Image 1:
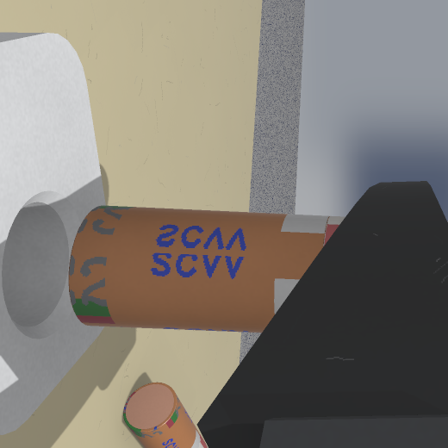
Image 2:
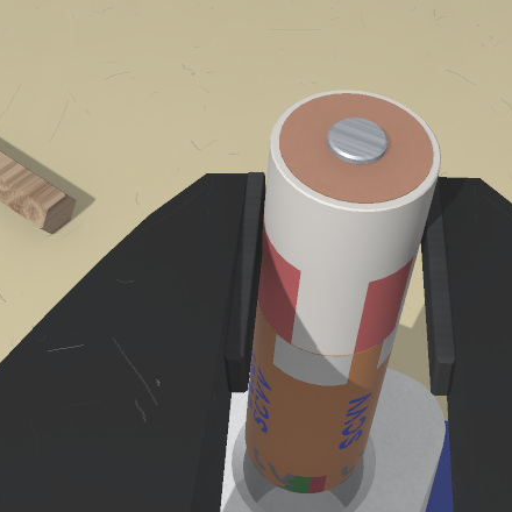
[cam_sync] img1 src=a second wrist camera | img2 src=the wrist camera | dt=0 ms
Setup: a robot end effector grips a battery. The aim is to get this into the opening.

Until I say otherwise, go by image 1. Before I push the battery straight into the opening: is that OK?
No. Tilt the battery's rear end 2° toward the top of the picture and 2° toward the viewer, pivoting on its tip. Then push it straight in.
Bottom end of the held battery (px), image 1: (96, 264)
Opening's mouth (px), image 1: (47, 263)
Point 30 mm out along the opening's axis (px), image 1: (218, 265)
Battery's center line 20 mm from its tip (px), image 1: (210, 269)
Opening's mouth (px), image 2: (304, 457)
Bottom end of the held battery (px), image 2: (305, 434)
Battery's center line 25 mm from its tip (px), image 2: (320, 352)
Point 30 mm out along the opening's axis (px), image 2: (310, 364)
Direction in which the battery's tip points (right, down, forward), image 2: [-0.12, 0.75, 0.65]
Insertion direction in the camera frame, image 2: [-0.07, 0.76, 0.65]
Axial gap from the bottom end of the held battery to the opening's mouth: 8.6 mm
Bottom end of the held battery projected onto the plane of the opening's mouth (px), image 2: (304, 458)
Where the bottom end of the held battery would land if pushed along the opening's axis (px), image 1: (47, 264)
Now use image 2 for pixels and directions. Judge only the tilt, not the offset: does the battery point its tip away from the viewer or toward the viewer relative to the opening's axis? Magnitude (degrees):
0°
